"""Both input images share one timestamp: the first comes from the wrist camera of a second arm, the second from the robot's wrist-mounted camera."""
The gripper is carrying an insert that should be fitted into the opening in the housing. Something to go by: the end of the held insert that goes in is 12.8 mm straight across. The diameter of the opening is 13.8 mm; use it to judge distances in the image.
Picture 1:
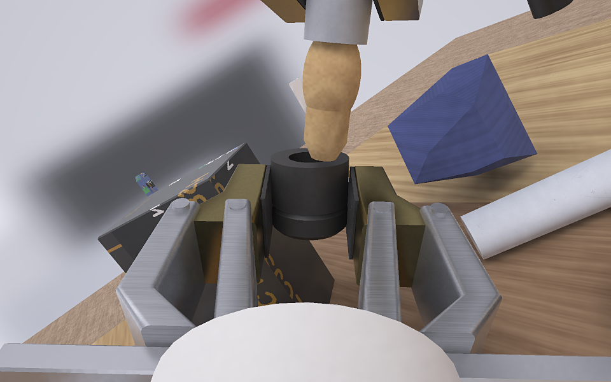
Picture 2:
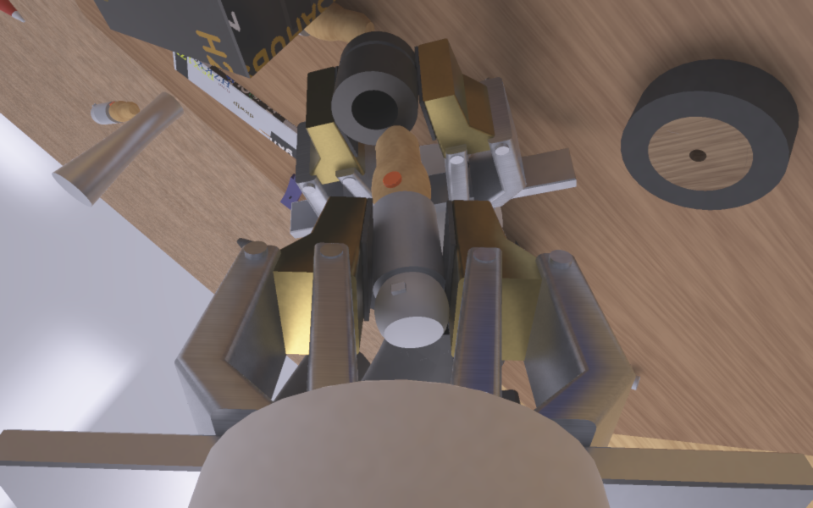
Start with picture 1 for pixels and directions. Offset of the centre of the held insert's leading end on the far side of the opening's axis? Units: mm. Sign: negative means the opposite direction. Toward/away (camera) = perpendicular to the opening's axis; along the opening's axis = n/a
-8.7

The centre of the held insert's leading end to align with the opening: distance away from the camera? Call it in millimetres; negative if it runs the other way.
8.7

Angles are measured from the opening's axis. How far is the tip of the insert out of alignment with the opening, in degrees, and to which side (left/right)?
5 degrees, left

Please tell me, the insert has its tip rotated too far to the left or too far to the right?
Too far to the left.

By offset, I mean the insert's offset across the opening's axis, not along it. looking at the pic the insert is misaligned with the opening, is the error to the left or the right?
to the right

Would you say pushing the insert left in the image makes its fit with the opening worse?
No

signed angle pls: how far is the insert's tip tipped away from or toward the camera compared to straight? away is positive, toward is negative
+3°
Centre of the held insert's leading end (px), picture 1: (323, 157)
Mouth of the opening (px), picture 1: (309, 157)
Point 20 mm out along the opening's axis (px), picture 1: (309, 93)
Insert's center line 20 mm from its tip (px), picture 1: (330, 90)
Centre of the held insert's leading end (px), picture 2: (396, 135)
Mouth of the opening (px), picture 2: (374, 110)
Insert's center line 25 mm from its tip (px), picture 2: (401, 193)
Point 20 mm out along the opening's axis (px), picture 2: (370, 153)
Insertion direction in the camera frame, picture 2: [0.02, -0.76, 0.65]
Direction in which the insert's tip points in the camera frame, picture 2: [-0.07, -0.77, 0.63]
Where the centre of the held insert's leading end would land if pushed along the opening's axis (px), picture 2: (396, 131)
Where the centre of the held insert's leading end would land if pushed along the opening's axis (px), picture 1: (323, 164)

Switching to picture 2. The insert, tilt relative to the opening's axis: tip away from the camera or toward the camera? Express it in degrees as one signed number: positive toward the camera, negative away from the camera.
1

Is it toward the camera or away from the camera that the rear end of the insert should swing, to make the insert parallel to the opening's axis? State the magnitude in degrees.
Toward, 1°
